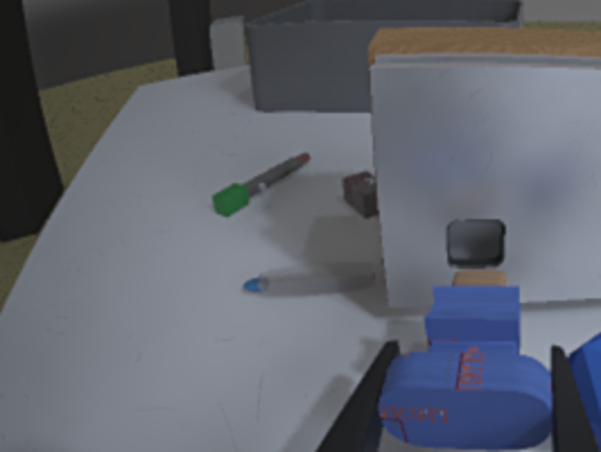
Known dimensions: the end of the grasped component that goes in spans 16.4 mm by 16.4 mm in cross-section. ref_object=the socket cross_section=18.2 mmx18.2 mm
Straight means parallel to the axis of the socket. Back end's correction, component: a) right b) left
a
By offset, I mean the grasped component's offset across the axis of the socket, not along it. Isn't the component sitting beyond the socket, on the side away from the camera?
Yes
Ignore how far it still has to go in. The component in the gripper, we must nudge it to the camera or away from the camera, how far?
To the camera, 4 mm.
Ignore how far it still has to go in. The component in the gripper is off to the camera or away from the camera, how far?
Away from the camera, 4 mm.
